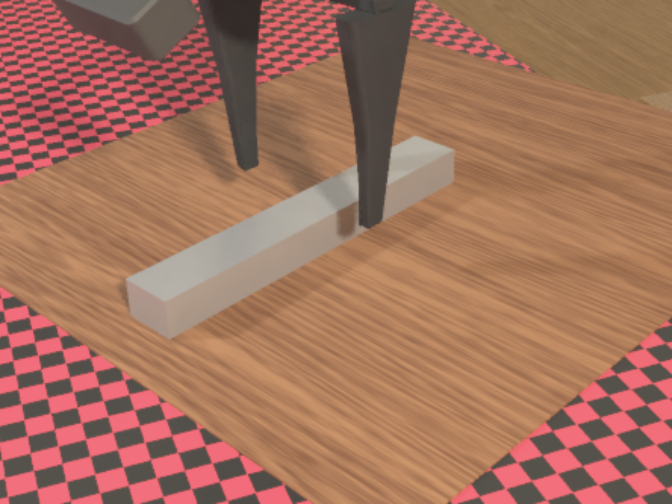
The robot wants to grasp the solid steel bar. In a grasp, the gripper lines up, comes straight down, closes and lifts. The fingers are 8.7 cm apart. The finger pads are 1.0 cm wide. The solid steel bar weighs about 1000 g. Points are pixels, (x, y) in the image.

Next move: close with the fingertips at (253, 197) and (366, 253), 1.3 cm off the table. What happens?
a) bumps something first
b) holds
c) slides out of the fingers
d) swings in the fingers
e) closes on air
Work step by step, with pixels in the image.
Way in: clear.
The fingers overlap it by 0.8 cm from their tips.
Width at the pads: 2.9 cm
Once gripped, the pads press on it head-on.
Weight: about 1000 g
Center of mass: (307, 225), 0.2 cm horizontally from the middle of where it's gripped
The pads can hold that.
Answer: b
